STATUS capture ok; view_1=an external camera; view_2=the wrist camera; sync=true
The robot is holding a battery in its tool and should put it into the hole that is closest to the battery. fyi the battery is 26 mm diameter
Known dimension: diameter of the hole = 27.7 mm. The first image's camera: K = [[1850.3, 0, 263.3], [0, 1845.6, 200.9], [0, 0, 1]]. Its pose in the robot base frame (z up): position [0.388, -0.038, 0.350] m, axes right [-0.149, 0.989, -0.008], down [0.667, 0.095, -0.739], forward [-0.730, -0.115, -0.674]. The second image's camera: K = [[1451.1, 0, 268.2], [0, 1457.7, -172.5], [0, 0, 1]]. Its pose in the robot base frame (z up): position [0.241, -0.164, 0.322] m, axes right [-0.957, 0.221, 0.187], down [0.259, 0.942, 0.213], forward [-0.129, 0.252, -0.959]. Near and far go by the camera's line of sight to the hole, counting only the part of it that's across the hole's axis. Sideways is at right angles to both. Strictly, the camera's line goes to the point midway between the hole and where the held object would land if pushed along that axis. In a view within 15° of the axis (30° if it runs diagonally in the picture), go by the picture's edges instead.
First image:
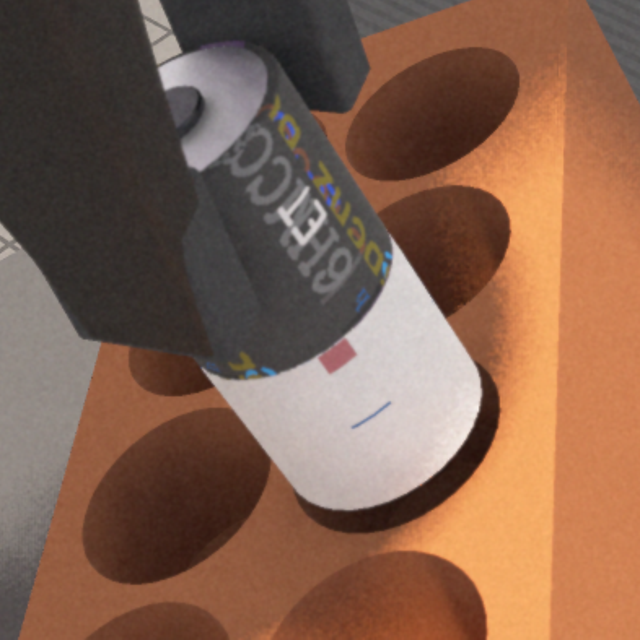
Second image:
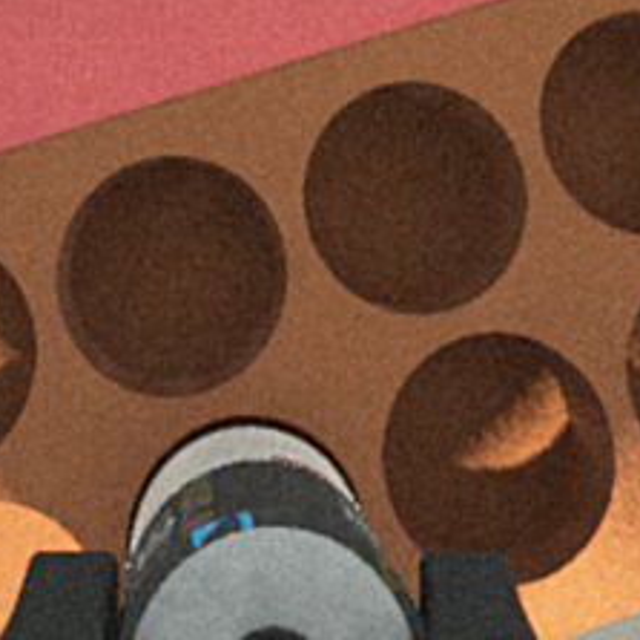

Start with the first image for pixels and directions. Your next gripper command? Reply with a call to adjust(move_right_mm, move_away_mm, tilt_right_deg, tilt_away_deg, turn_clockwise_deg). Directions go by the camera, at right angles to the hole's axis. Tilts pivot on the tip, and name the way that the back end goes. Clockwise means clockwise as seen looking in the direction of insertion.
adjust(0.0, 0.1, 0, 0, 0)
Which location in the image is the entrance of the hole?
x=394, y=438
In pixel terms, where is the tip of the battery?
x=382, y=422
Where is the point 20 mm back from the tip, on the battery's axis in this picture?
x=303, y=312
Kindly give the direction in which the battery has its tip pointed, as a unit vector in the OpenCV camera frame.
[0.48, 0.69, 0.54]
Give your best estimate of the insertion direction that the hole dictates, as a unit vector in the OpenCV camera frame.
[0.48, 0.69, 0.54]
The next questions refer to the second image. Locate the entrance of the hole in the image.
x=247, y=544
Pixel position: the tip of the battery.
x=247, y=551
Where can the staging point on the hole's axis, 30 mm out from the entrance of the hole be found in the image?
x=259, y=612
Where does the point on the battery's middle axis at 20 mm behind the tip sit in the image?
x=255, y=595
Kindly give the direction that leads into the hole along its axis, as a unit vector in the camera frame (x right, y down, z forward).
[-0.05, 0.26, 0.96]
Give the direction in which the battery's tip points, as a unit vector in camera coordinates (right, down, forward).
[-0.05, 0.26, 0.96]
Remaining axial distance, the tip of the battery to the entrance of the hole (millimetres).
3.2 mm
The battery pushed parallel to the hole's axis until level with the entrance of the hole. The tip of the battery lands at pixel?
x=246, y=545
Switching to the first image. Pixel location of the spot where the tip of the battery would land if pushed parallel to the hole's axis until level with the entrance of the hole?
x=393, y=439
